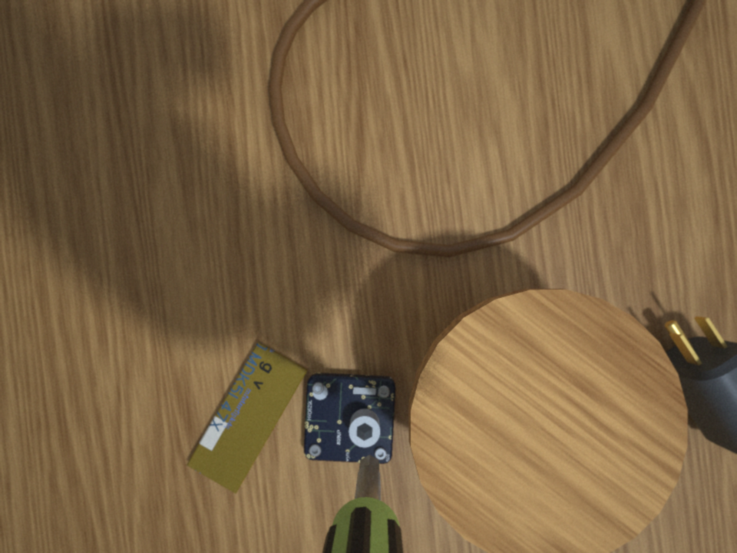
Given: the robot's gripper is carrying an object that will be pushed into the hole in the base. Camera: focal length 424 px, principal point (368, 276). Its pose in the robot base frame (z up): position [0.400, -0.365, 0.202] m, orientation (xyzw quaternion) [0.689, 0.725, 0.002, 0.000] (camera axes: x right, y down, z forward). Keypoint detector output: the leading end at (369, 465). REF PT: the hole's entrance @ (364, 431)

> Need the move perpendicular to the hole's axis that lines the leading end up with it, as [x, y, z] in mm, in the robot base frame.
[0.7, -2.0, 0.0]

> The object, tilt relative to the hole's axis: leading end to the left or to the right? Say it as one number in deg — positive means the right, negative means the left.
1

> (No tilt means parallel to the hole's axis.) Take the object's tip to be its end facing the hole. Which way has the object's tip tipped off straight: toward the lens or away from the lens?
Away from the lens, by 4°.

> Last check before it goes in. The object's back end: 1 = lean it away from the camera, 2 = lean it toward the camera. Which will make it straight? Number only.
1

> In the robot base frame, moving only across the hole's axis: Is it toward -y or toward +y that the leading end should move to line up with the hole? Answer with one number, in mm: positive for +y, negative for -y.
-2

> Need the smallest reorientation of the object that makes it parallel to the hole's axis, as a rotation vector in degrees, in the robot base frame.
[-2, 4, 0]
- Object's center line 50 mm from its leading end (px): (365, 546)
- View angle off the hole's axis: 20°
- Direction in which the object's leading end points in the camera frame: [0.02, 0.06, 1.00]
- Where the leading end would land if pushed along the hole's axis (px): (369, 430)
